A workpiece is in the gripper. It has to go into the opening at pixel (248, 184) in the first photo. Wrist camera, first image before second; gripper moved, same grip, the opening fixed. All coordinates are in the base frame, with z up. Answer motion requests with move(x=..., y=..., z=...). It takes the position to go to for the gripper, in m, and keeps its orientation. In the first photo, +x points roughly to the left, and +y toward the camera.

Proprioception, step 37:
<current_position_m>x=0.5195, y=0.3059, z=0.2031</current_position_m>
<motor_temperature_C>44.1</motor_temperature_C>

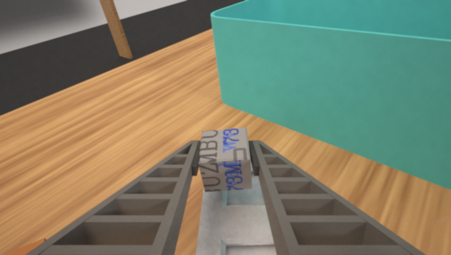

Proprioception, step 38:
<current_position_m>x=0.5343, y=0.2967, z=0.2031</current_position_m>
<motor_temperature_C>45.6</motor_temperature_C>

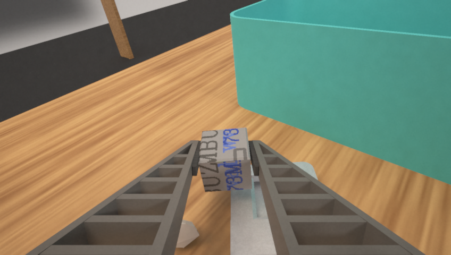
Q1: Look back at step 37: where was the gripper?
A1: x=0.5195, y=0.3059, z=0.2031

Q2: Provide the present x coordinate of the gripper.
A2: 0.5343
